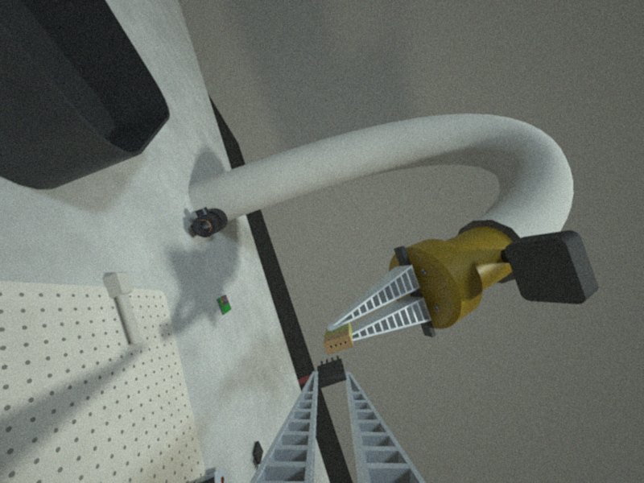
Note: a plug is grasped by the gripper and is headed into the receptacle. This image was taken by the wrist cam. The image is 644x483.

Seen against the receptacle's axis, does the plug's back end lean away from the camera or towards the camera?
Towards

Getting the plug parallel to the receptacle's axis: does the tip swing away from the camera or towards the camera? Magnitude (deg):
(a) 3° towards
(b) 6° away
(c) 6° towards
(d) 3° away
a

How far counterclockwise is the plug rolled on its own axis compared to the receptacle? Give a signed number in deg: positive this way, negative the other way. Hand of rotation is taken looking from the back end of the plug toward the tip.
-1

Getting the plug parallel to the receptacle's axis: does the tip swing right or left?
Right

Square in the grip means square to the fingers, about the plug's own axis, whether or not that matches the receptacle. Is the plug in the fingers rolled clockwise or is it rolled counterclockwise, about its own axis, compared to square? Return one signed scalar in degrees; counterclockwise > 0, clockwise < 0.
17
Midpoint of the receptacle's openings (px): (338, 344)
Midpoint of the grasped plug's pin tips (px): (329, 359)
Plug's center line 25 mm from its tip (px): (332, 380)
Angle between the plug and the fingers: 4°
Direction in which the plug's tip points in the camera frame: [0.00, 0.01, 1.00]
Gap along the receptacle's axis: 18 mm
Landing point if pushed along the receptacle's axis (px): (331, 347)
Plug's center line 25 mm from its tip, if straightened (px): (326, 381)
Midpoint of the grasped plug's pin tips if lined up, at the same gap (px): (337, 356)
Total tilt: 7°
